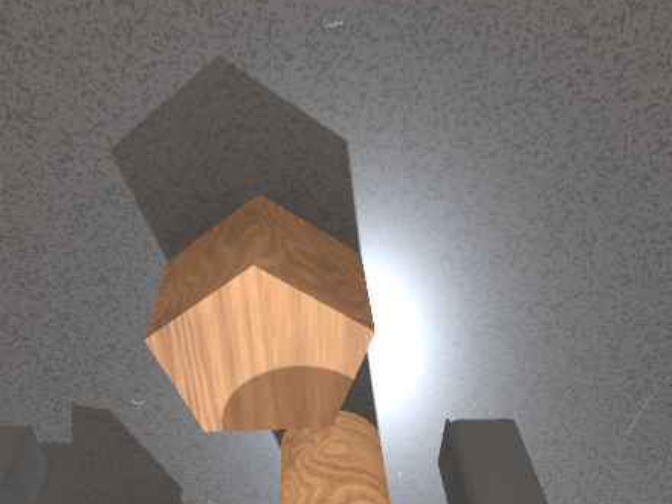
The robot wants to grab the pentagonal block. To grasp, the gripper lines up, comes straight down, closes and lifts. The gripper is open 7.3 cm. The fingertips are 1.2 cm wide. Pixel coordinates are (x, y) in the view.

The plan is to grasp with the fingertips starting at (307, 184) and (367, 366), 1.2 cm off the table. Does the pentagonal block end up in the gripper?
No.
